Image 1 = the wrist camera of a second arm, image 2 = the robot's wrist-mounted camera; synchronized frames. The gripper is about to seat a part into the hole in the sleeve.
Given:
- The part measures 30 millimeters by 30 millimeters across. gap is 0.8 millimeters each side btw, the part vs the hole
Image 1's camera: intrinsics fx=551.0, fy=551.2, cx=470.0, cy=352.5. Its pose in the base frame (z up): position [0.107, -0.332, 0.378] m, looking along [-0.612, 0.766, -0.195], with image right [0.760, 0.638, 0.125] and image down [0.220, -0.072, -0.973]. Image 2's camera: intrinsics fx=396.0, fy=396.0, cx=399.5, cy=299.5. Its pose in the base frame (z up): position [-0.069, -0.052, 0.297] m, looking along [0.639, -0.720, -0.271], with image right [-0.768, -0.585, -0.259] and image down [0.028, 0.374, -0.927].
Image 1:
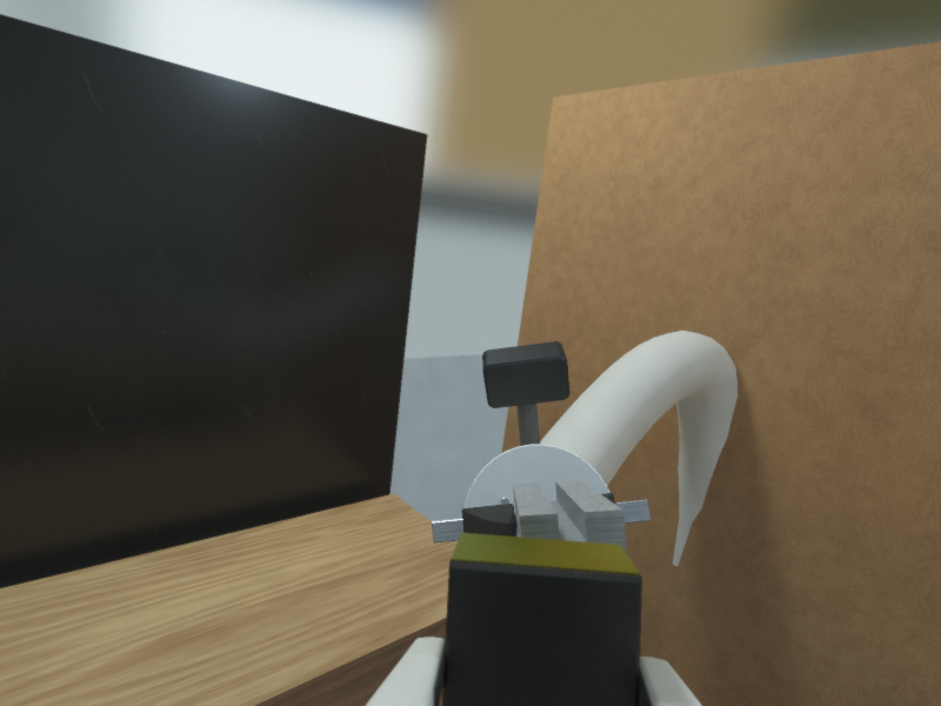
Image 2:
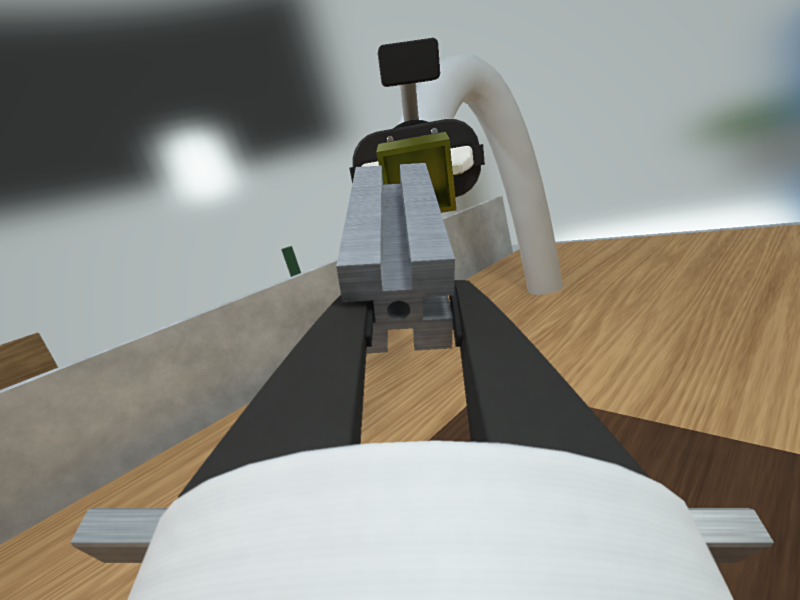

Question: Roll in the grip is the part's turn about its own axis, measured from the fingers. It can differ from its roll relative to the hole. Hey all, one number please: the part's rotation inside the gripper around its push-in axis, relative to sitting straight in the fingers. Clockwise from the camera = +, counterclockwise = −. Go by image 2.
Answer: -3°
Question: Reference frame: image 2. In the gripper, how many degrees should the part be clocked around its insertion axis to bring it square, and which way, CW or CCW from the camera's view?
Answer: 3° CW
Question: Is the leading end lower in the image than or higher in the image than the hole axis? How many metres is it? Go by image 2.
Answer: higher, 0.001 m
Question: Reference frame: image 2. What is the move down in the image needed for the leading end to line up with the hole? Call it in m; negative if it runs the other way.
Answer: 0.001
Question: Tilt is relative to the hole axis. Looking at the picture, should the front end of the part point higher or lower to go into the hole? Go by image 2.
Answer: lower
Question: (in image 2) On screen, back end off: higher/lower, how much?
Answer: Lower, 3°
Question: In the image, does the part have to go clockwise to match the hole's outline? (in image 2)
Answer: No.
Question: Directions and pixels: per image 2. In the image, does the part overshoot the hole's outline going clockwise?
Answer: Yes.
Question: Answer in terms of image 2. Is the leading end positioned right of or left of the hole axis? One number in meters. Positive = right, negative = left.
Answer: -0.012
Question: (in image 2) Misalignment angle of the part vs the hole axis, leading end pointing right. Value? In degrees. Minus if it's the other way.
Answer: -2
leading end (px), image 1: (575, 566)
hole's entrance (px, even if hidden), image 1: (536, 619)
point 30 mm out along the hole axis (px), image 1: (533, 577)
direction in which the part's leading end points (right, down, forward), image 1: [-0.05, -0.13, -0.99]
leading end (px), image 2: (392, 198)
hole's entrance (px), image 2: (417, 182)
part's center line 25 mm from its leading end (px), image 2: (393, 220)
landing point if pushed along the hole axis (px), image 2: (394, 179)
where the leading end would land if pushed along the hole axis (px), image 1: (589, 609)
